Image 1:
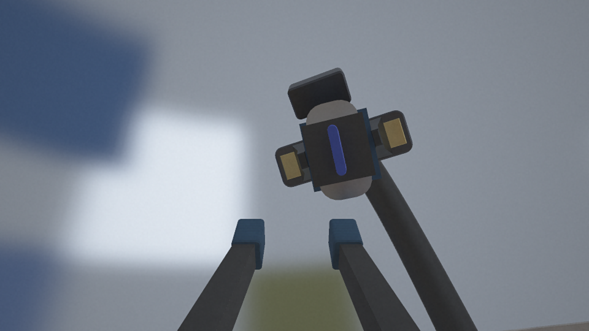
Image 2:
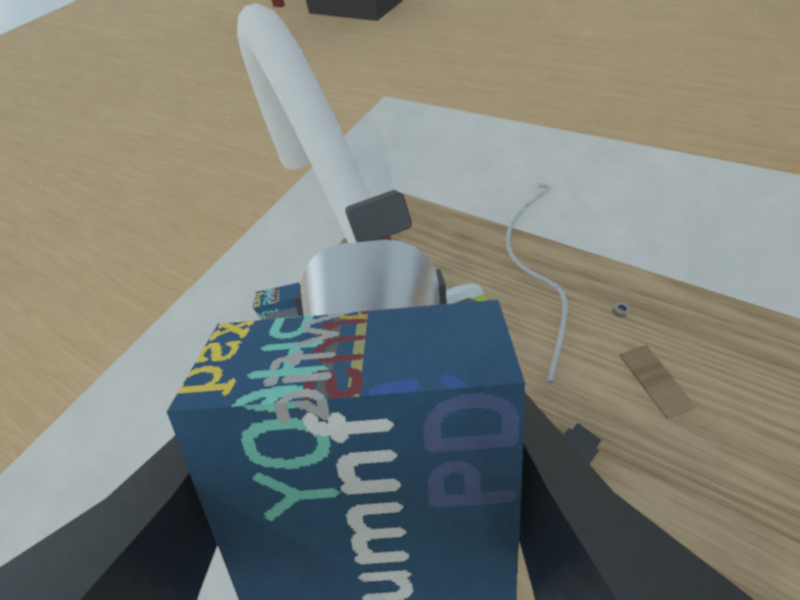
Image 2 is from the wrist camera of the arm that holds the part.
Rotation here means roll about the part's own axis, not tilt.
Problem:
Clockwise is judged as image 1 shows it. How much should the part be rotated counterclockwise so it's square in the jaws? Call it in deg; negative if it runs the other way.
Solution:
+5

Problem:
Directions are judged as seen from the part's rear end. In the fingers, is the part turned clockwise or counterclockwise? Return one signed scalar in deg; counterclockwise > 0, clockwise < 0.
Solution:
+5

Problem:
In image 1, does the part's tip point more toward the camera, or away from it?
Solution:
toward

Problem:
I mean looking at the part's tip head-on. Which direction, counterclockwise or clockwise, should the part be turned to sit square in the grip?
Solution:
counterclockwise
